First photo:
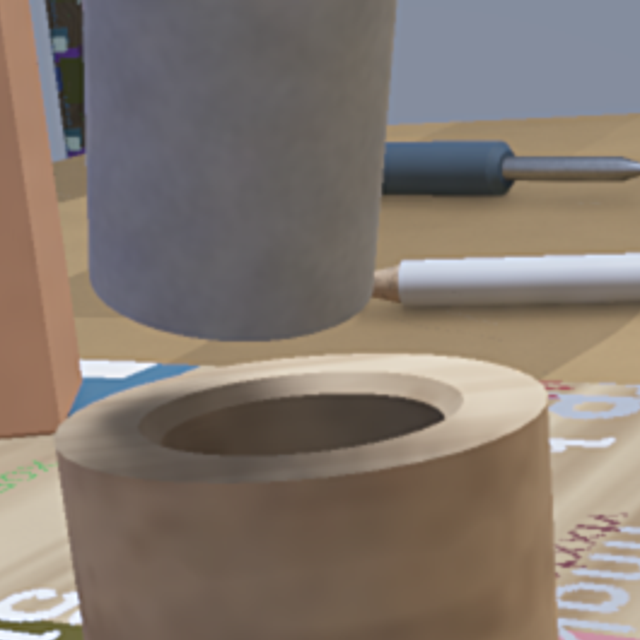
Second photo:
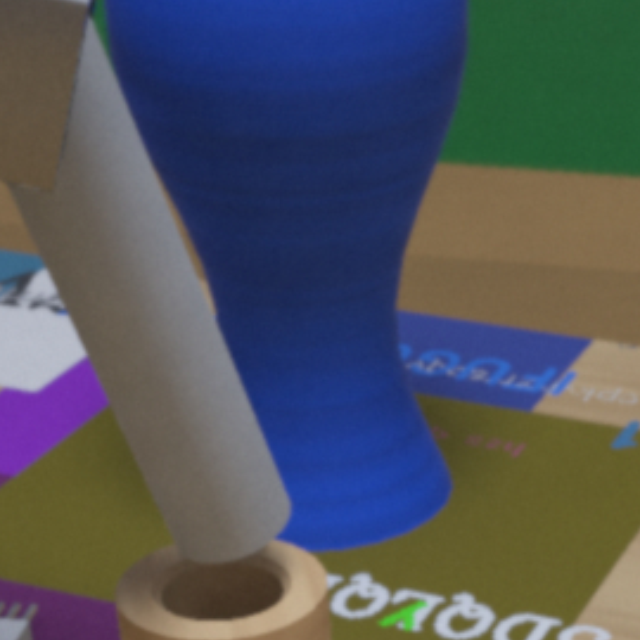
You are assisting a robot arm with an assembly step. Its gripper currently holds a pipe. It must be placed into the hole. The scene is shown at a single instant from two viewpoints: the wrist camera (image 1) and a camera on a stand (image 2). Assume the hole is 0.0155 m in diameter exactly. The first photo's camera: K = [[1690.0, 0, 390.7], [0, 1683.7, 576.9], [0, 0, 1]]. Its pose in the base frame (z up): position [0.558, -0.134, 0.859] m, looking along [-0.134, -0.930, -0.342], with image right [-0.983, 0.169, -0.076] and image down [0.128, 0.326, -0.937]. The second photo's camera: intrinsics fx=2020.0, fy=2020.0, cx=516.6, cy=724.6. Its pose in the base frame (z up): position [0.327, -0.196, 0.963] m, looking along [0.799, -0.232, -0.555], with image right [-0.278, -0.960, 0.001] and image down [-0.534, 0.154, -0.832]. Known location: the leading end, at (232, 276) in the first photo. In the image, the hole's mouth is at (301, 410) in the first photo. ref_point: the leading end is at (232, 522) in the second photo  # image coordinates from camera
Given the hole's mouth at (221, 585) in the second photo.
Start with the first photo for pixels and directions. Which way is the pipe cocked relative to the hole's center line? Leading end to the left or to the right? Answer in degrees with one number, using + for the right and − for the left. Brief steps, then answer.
Leading end at (232, 276)
10 mm back along its center line: (237, 94)
If it were straight, that would be at (211, 84)
The difference has a component of 25.6 px to the right
At about 19.66 px/mm, that's 25.6 / 19.66 = 1.3 mm
Its back end leans asin(1.3 / 10) = 7° that way, so its leading end points to the left
So: -7

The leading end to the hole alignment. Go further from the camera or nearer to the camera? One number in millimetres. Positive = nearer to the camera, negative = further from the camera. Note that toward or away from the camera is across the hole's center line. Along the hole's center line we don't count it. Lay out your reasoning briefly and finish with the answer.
The first photo: leading end at (232, 276), hole at (301, 410)
The second photo: leading end at (232, 522), hole at (221, 585)
Let g be the gap along the axis, d the offset away from the first photo's camera, and s the offset to the right in the first photo
s ≈ -2.9 mm
In the first photo it looks 7.5 mm out along the axis: 0.97 g + 0.24 d = 7.5
In the second photo it looks 2.1 mm across the axis (right is positive): 1.0 d + 0.04 s = 2.1
Solving: g = 7.2 mm, d = 2.2 mm
So: +2.2

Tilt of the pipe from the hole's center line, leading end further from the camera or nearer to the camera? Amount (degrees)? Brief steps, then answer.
If it were straight, the pipe would be seen about 81° from end-on
It's seen about 65° from end-on
Its back end leans 81 - 65 = 16° nearer to the camera, so its leading end points further from the camera
So: further, 16°

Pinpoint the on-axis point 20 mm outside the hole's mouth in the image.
(263, 23)

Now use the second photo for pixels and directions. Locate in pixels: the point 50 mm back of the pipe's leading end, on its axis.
(78, 172)

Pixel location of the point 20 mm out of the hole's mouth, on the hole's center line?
(208, 441)

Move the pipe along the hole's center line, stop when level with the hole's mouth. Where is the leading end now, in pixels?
(237, 572)

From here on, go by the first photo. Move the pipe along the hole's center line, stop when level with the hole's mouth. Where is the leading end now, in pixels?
(246, 405)

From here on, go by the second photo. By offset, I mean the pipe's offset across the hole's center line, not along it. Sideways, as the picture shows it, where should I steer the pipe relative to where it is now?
Further left

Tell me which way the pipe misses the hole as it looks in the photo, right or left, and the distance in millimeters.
Right, 2.1 millimeters
